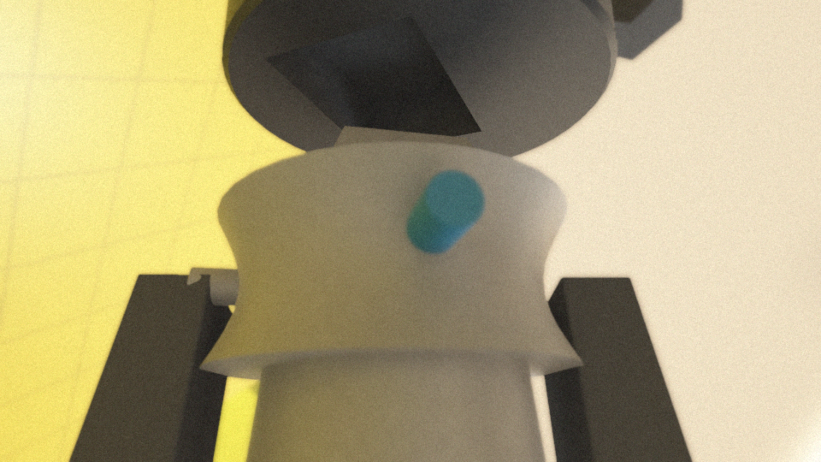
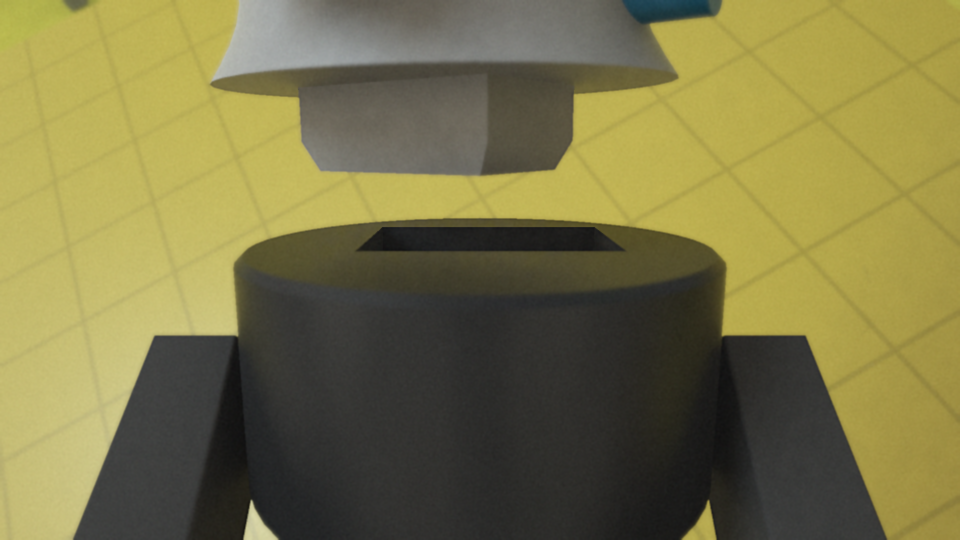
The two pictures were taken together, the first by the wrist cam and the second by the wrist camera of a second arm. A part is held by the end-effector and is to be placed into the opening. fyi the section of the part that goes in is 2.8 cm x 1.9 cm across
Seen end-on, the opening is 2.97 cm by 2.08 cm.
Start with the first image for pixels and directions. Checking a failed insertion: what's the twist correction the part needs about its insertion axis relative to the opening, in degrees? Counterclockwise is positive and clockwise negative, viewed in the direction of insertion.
35°
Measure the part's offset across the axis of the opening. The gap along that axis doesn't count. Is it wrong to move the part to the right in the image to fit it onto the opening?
Yes
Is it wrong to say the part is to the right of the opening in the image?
No
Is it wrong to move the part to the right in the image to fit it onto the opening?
Yes
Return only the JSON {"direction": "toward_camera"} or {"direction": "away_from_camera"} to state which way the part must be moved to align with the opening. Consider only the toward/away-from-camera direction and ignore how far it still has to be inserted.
{"direction": "toward_camera"}
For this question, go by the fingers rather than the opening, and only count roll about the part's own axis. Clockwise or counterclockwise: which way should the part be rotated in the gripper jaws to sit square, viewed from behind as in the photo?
Counterclockwise
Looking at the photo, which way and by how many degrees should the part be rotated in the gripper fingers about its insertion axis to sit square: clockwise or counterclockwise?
counterclockwise, 10°
